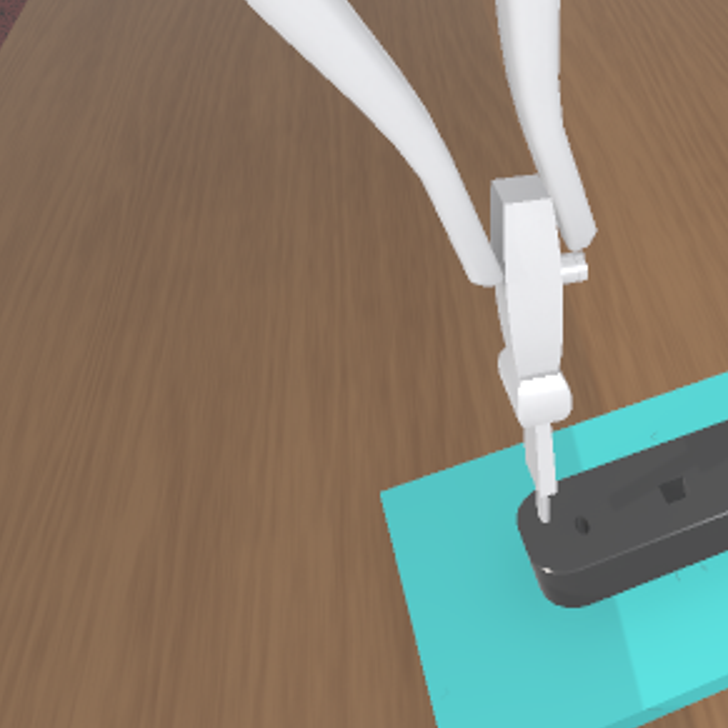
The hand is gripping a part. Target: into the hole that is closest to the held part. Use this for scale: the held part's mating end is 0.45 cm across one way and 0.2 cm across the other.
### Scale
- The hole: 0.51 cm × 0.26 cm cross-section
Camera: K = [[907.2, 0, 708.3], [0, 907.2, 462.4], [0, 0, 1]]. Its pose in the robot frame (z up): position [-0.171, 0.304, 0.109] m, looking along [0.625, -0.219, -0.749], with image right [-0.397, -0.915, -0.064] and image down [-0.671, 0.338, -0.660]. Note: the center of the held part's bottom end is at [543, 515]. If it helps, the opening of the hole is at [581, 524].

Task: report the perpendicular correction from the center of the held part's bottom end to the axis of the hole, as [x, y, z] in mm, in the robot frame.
[1.0, -6.5, 0.0]
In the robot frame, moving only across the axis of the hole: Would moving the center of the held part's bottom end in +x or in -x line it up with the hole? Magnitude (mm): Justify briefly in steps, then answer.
Move right ≈ 6.4 mm, along [-0.08, -1.00, 0.00]
Move away from the camera ≈ 1.5 mm, along [1.00, -0.08, 0.00]
x: 6.4 × -0.08 + 1.5 × 1.0 = 1.0 mm
Final answer: +x, 1.0 mm
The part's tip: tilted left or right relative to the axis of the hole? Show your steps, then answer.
Tip at [543, 515]
50 mm back along its center line: [528, 295]
If it were straight, that would be at [475, 304]
The difference has a component of 53.7 px right
At about 6.88 px/mm, that's 53.7 / 6.88 = 7.8 mm
Its rear end leans asin(7.8 / 50) = 9° that way, so its tip points left
Final answer: Left
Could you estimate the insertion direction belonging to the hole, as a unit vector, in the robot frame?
[0.00, 0.00, -1.00]
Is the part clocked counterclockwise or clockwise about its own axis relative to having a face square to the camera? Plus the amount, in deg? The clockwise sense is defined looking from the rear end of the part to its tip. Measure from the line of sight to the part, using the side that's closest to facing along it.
Can't tell exactly from this view: somewhere between 12° clockwise and 22° counterclockwise. A closer look or another angle would help.
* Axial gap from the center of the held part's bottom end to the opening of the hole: 8.0 mm
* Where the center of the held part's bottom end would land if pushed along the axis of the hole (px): [551, 540]
